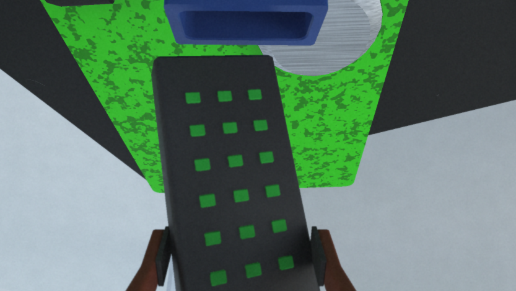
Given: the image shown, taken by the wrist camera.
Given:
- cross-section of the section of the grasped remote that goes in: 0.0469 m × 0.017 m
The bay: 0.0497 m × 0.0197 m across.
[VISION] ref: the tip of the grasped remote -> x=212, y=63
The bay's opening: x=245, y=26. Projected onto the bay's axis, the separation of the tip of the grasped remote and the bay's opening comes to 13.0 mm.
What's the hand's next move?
Swing the grasped remote's tail end 10° left, pivoting on its leading end. Turn it 18° counterclockwise, as seen from its tail end. Move the grasped remote 12.7 mm right and 6.5 mm to the near side. Then guide it straight in.
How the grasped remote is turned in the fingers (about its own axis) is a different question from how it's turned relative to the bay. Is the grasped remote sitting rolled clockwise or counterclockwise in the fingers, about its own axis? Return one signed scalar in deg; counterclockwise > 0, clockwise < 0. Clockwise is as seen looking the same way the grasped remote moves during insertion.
-18
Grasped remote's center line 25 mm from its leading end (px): x=221, y=124
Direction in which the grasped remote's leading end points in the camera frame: [-0.16, -0.96, 0.24]
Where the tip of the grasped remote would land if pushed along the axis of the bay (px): x=213, y=34
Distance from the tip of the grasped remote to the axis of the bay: 14.3 mm
